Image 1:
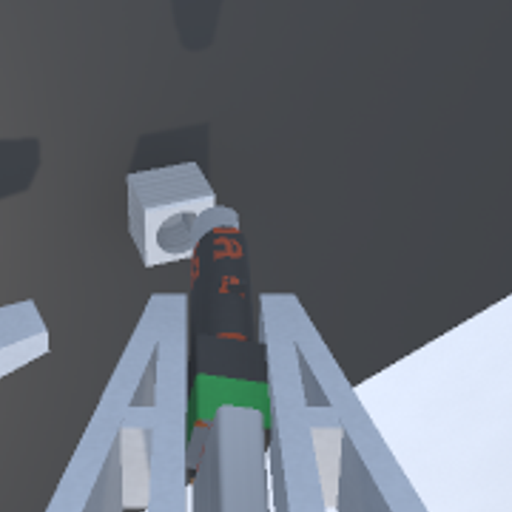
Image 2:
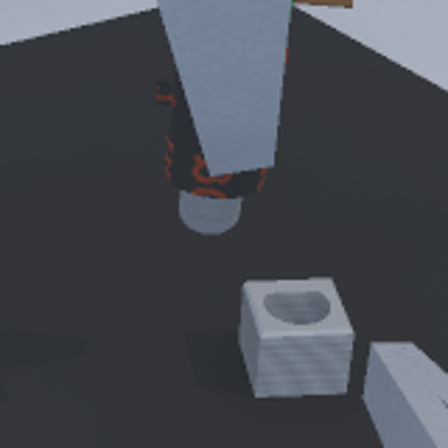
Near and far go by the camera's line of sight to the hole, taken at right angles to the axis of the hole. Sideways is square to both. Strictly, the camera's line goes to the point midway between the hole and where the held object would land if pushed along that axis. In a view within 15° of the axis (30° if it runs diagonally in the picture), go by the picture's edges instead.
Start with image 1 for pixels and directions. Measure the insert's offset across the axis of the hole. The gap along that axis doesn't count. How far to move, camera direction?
9.0 mm away from the camera.
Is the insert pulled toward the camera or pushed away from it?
pulled
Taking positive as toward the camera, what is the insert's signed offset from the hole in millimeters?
+9.0 mm
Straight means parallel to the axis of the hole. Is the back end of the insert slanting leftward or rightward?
It slants leftward.
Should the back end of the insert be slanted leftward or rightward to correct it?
It should be slanted rightward.
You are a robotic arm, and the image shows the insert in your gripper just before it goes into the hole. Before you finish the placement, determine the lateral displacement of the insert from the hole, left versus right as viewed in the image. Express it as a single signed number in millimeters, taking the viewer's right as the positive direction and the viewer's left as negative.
+4.6 mm
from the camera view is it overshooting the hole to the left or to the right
to the right
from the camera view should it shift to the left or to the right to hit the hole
to the left
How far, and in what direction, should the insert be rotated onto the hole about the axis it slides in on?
11 degrees counterclockwise
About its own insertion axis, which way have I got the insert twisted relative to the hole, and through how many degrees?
Clockwise, through 11 degrees.
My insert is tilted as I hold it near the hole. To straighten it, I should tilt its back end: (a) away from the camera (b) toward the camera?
a
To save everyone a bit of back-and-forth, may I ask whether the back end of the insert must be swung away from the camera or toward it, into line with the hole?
Away
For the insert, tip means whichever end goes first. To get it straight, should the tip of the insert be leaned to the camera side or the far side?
Lean it 8° to the camera side.
